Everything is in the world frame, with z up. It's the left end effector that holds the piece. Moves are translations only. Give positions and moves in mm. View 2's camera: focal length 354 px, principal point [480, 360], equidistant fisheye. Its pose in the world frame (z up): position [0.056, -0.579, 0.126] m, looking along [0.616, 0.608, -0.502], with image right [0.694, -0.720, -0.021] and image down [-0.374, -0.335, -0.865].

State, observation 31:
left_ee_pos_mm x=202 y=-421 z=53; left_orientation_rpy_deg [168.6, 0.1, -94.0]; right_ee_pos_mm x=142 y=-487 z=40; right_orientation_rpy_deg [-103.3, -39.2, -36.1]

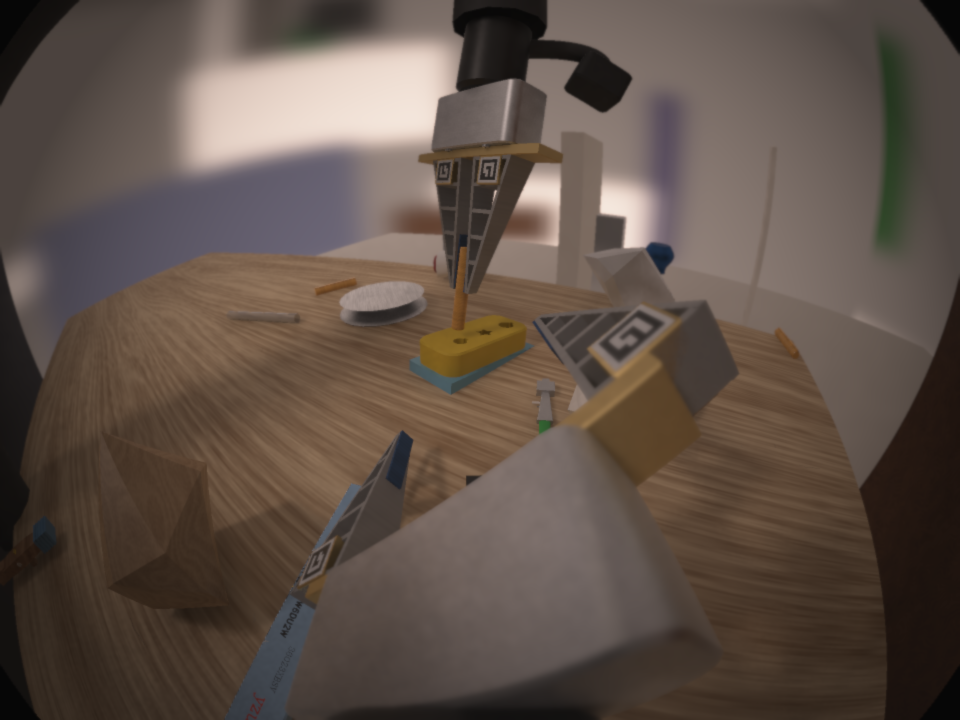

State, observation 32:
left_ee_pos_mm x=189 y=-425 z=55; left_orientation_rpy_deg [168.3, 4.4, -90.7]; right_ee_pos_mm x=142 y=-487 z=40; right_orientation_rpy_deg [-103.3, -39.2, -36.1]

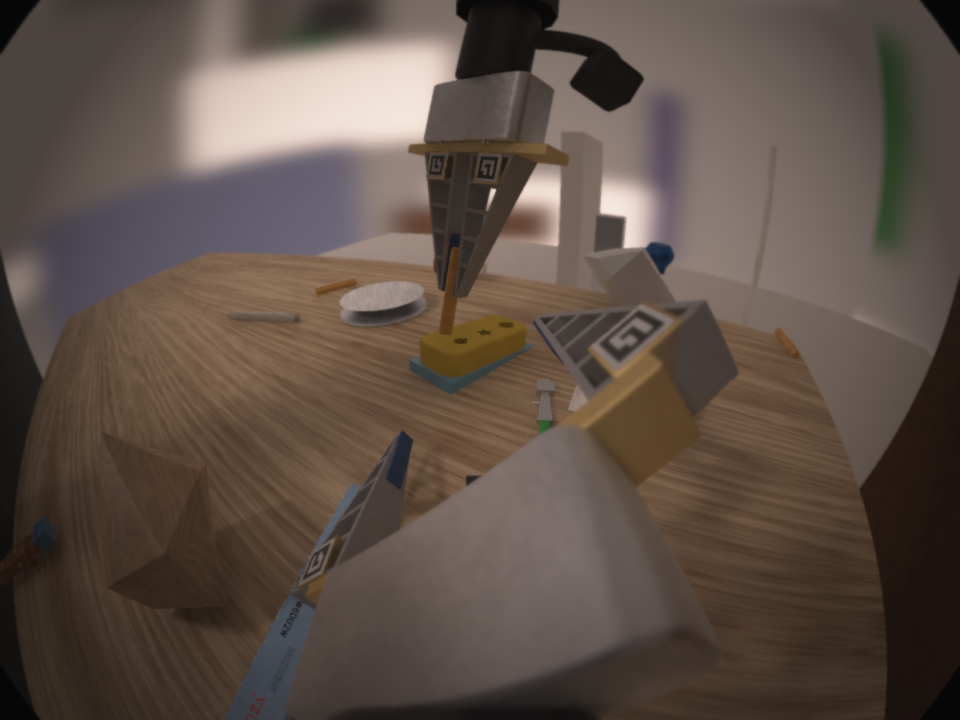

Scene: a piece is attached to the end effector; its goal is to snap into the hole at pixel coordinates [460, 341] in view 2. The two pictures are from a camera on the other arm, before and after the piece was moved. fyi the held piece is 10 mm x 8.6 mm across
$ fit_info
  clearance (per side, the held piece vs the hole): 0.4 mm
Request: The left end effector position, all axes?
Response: x=189 y=-425 z=55
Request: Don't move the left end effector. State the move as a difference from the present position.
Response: x=0 y=0 z=0
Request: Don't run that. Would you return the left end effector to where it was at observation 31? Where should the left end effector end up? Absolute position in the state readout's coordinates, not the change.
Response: x=202 y=-421 z=53
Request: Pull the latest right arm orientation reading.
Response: [-103.3, -39.2, -36.1]
